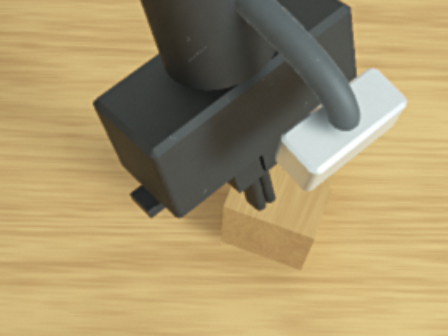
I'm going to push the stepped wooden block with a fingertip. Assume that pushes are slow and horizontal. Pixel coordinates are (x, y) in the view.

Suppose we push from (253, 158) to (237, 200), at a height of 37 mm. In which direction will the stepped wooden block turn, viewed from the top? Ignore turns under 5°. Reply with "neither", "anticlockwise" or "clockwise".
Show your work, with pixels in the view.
In the view, it goes mostly down.
The center of mass is at (277, 206). Projected to the push's height, it's at (278, 201).
The push's line passes left of the center of mass.
Pushing down, left of the center of mass, turns it counterclockwise.
Answer: anticlockwise
